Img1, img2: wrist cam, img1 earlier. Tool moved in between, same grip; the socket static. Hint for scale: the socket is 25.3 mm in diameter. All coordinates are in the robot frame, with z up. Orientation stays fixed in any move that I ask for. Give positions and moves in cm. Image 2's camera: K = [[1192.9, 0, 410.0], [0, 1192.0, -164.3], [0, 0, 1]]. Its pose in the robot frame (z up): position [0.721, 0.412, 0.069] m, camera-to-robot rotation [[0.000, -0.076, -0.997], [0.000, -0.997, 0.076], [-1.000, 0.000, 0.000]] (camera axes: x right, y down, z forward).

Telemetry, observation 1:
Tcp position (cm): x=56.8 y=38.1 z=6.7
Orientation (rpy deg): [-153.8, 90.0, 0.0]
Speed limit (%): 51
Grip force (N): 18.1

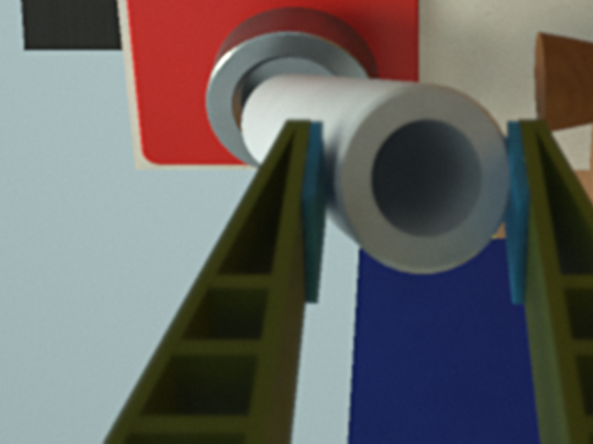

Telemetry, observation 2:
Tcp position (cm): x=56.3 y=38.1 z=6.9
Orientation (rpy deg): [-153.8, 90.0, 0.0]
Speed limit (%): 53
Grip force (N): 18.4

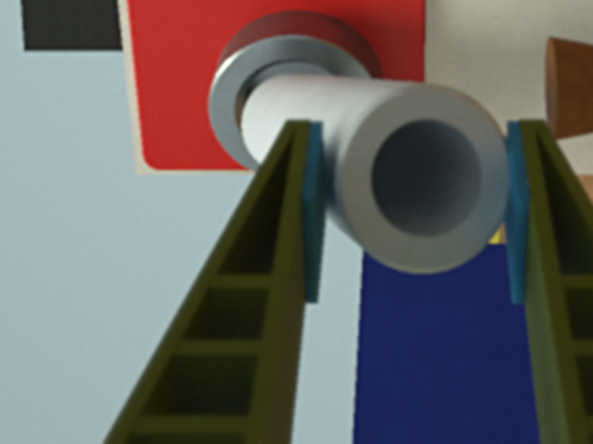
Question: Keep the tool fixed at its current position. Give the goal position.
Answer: x=56.3 y=38.1 z=6.9
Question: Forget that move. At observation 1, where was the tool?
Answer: x=56.8 y=38.1 z=6.7
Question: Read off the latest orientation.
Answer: [-153.8, 90.0, 0.0]
